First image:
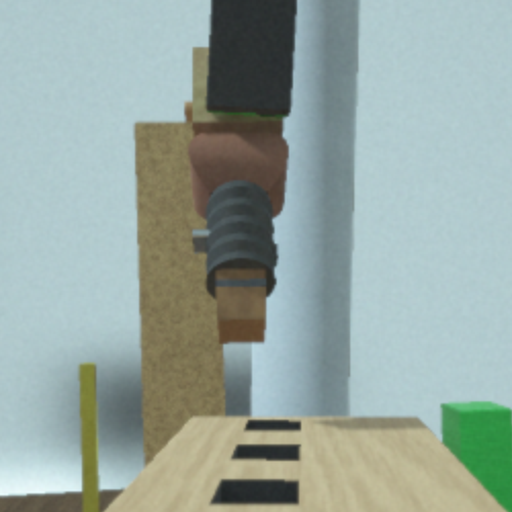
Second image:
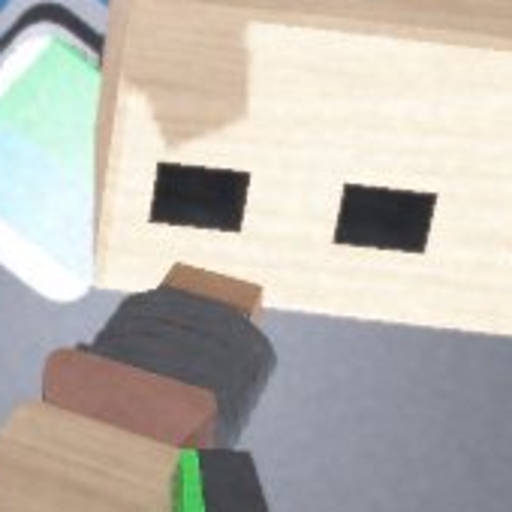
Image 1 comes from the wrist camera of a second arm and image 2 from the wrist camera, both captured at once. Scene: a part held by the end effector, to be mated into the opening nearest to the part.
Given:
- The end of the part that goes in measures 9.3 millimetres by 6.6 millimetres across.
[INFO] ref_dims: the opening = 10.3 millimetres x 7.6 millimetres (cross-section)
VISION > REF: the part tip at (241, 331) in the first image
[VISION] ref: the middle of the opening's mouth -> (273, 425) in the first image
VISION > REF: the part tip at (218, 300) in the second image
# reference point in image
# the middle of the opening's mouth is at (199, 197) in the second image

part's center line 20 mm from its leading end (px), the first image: (239, 203)
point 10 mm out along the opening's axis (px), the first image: (273, 352)
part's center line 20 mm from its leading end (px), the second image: (144, 418)
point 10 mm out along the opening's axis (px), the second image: (206, 245)
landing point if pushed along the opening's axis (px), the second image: (208, 233)
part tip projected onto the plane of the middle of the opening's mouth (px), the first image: (241, 427)

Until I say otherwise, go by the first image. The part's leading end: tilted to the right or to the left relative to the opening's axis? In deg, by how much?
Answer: 1° right

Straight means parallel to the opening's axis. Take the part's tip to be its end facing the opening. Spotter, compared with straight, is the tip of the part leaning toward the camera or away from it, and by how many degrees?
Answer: Toward the camera, 23°

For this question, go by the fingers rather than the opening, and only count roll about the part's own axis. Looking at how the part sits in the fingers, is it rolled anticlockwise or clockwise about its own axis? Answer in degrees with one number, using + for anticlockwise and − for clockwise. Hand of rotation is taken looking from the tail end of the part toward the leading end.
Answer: 0

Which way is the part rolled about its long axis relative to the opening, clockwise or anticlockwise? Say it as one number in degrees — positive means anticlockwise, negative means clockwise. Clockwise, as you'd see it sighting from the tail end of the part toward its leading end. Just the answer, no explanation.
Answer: +4

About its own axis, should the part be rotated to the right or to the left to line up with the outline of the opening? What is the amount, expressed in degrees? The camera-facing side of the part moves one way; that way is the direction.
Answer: 4° left

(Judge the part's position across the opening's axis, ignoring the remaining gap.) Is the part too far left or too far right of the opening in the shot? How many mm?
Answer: Left, 4.4 mm

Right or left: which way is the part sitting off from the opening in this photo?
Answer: left

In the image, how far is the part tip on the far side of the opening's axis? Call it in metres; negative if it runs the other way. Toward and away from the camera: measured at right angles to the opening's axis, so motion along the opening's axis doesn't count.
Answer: -0.0013

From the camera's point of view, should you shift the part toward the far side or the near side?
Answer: The far side

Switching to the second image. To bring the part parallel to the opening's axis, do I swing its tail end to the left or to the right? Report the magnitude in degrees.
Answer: 23° right

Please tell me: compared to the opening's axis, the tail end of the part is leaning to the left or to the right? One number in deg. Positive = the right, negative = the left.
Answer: -23
